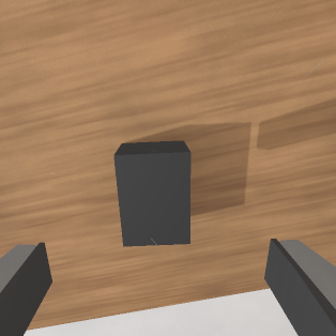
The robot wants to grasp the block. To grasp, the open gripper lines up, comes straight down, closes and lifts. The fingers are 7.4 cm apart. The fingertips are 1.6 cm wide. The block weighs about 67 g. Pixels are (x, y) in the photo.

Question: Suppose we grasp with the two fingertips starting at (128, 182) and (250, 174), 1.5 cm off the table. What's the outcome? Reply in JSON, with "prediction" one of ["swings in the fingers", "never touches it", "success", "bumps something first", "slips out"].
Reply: {"prediction": "bumps something first"}
